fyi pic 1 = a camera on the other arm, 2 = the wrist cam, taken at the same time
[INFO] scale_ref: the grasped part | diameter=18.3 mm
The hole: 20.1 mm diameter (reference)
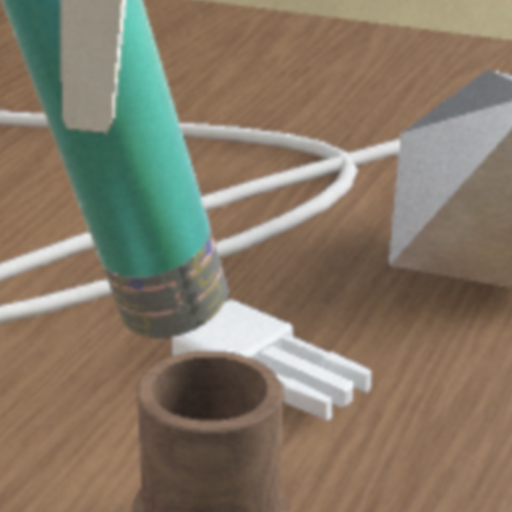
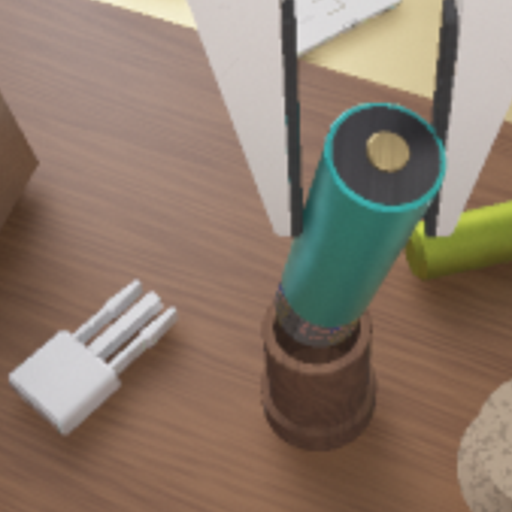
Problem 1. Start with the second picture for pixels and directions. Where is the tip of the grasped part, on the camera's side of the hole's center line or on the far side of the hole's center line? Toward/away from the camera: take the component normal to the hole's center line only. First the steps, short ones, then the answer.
The second picture: tip at (317, 305), hole at (316, 325)
The first picture: tip at (174, 302), hole at (209, 387)
Let g be the gap along the axis, d the offset away from the second picture's camera, and s the offset to the right in the second picture
s ≈ 0.3 mm
In the second picture it looks 4.2 mm out along the axis: 0.53 g + 0.85 d = 4.2
In the first picture it looks 14.0 mm out along the axis: 0.83 g - 0.56 s = 14.0
Solving: g = 17.1 mm, d = -5.7 mm
Answer: Camera's side
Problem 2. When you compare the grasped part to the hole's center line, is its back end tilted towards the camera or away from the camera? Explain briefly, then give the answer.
Tip at (317, 305)
50 mm back along its center line: (366, 199)
If it were straight, that would be at (313, 139)
The difference has a component of 53.1 px towards the camera
At about 4.58 px/mm, that's 53.1 / 4.58 = 11.6 mm
Its back end leans asin(11.6 / 50) = 13° that way, so its tip points away from the camera
Answer: Towards
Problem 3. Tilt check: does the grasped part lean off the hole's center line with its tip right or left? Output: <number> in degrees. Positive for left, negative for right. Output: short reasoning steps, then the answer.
Tip at (317, 305)
50 mm back along its center line: (366, 199)
If it were straight, that would be at (313, 139)
The difference has a component of 50.0 px right
At about 6.12 px/mm, that's 50.0 / 6.12 = 8.2 mm
Its back end leans asin(8.2 / 50) = 9° that way, so its tip points left
Answer: 9
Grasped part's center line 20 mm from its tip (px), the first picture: (142, 205)
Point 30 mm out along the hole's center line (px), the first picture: (208, 231)
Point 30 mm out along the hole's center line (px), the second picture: (314, 246)
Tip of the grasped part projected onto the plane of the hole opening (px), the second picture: (319, 347)
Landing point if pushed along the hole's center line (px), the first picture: (176, 389)
